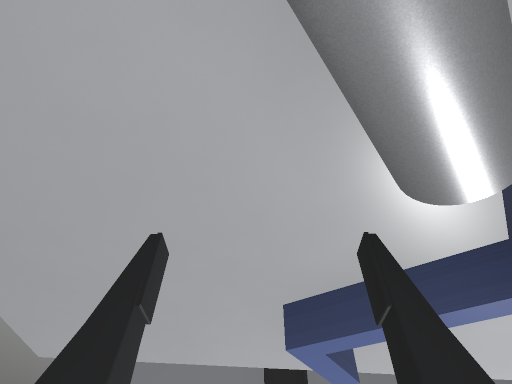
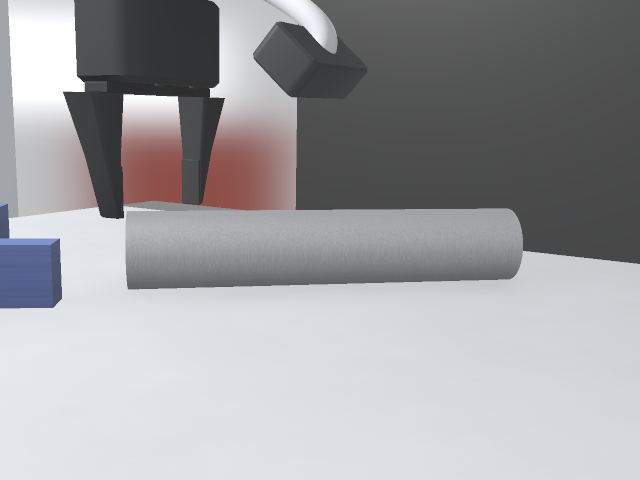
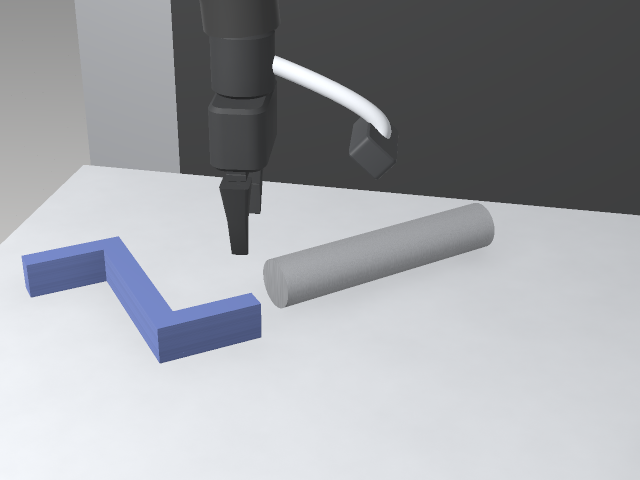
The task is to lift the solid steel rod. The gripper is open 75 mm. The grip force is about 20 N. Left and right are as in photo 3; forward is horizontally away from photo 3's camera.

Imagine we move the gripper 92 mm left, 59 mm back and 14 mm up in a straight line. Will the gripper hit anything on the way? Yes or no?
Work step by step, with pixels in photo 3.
Path of the gripper's tip: (246, 232) to (127, 248)
Height above the table: 32 mm to 46 mm
Nothing is in the way.
Answer: No
